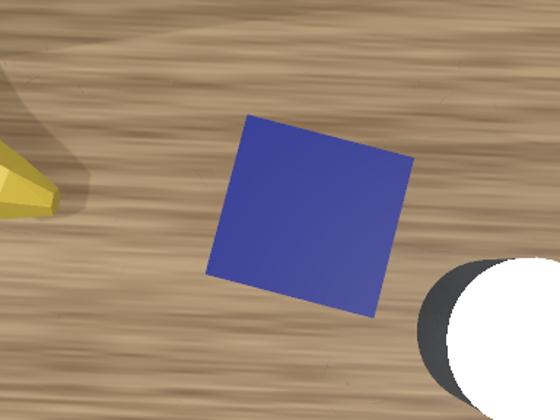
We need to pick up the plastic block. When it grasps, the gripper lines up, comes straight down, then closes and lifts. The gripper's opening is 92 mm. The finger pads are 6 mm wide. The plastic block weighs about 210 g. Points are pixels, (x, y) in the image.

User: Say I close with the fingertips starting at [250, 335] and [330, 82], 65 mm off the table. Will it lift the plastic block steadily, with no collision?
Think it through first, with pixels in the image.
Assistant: Way in: clear.
The fingers overlap it by 3 mm from their tips.
Width at the pads: 56 mm
Once gripped, the pads press on it head-on.
Weight: about 210 g
Center of mass: [301, 223], 7 mm horizontally from the middle of where it's gripped
The pads can hold that.
Answer: Yes.
